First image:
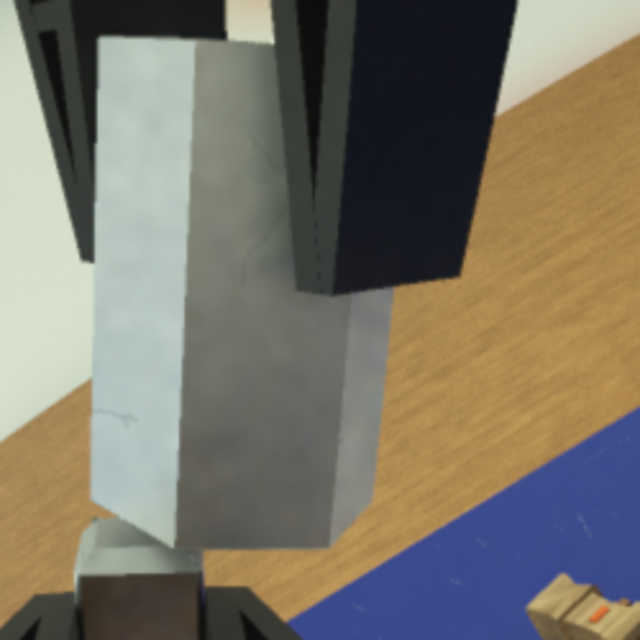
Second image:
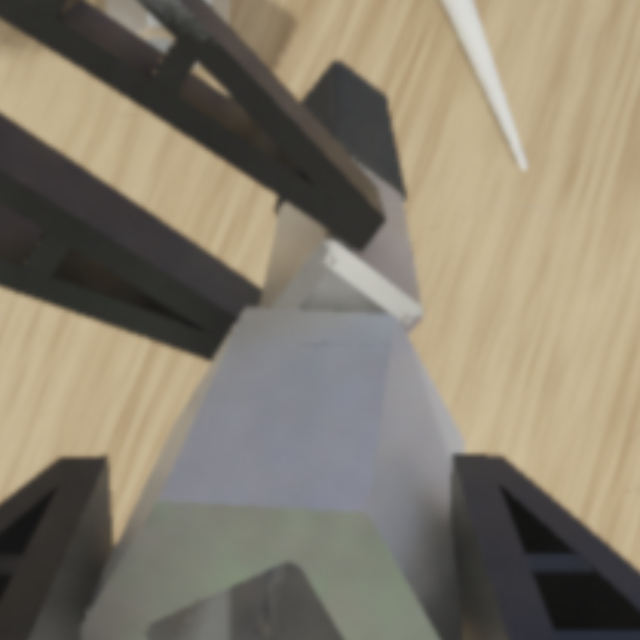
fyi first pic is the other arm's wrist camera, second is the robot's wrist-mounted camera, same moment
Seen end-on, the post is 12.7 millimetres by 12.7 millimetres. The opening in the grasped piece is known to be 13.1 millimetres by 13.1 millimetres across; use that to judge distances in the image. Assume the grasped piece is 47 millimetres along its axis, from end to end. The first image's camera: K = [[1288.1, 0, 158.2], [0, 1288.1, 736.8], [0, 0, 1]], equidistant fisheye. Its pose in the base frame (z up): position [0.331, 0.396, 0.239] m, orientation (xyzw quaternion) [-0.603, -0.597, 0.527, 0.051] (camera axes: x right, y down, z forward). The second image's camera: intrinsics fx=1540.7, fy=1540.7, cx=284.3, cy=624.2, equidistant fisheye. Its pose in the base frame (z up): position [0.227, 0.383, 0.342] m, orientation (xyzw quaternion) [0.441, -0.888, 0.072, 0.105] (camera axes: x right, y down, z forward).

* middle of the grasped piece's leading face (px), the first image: (233, 502)
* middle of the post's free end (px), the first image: (139, 531)
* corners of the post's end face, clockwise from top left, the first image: (91, 515), (192, 512), (192, 548), (83, 551)
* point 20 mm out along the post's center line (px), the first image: (130, 335)
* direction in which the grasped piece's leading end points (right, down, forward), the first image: [-0.03, 0.85, 0.52]
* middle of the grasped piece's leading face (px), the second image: (318, 431)
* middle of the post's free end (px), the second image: (338, 327)
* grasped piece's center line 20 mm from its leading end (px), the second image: (297, 513)
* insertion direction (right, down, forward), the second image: [0.04, -0.45, 0.89]
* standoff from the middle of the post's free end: 1.2 mm
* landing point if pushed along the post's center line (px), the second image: (318, 427)
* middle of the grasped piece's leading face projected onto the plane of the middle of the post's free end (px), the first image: (233, 513)
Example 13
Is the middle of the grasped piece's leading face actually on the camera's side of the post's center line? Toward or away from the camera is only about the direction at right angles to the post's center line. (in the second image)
no
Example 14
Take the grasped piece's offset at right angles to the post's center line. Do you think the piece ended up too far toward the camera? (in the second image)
No
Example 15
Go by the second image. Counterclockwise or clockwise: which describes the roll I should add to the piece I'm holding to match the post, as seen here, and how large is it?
Counterclockwise, 23.8°.
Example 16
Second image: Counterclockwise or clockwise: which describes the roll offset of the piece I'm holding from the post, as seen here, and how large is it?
Clockwise, 23.8°.
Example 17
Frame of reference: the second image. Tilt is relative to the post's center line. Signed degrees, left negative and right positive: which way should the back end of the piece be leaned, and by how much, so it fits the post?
+4.1°
